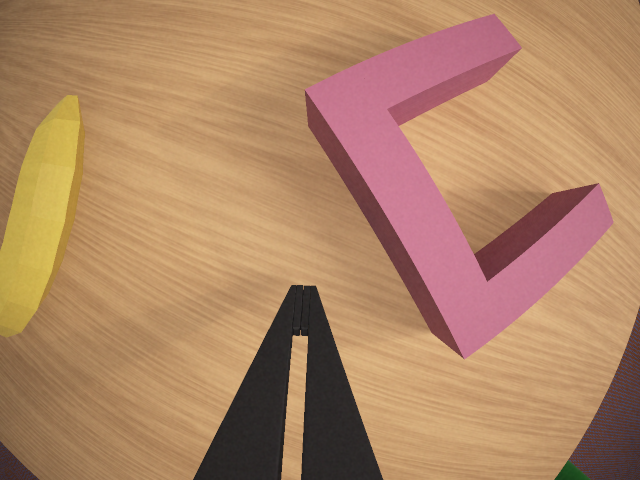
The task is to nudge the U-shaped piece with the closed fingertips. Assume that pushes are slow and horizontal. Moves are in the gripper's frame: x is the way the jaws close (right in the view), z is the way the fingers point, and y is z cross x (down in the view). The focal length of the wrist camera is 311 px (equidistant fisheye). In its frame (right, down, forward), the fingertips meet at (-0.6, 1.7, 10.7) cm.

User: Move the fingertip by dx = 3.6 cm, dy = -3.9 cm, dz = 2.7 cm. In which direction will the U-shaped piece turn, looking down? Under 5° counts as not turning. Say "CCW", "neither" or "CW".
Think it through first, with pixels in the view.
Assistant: The push goes from (303, 288) to (407, 158).
In the view, it goes mostly up.
The center of mass is at (459, 179). Projected to the push's height, it's at (452, 182).
The push's line passes left of the center of mass.
Pushing up, left of the center of mass, turns it clockwise.
Answer: CW

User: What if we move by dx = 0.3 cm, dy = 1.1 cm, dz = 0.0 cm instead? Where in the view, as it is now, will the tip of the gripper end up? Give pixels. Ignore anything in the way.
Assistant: (312, 311)

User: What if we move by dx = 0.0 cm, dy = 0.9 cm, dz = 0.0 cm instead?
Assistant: (304, 307)
